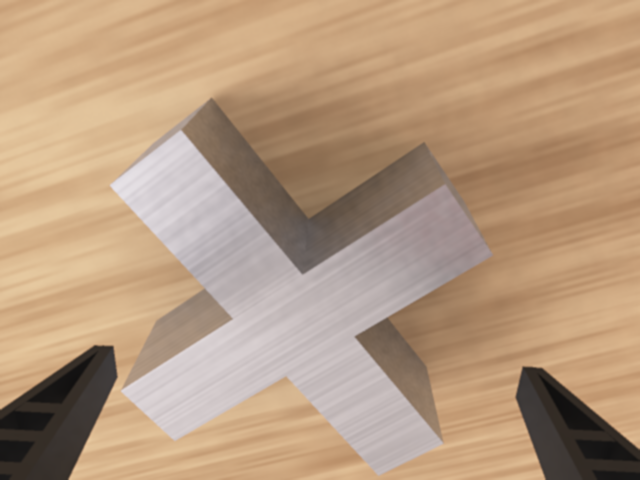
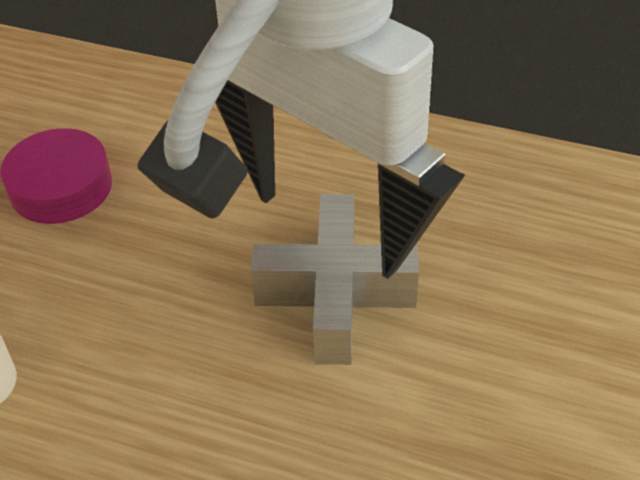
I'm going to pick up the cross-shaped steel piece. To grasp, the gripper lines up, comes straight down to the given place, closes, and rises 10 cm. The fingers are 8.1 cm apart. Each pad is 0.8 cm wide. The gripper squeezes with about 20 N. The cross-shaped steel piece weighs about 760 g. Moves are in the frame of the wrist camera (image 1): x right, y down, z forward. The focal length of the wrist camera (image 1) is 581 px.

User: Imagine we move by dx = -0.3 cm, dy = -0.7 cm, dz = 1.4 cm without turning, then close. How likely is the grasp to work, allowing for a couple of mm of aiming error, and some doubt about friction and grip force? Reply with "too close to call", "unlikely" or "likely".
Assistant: too close to call

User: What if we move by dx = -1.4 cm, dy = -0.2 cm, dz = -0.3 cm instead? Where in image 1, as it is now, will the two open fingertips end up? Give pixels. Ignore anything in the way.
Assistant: (42, 352) and (453, 373)

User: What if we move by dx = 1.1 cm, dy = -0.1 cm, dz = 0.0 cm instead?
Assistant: (171, 357) and (574, 378)
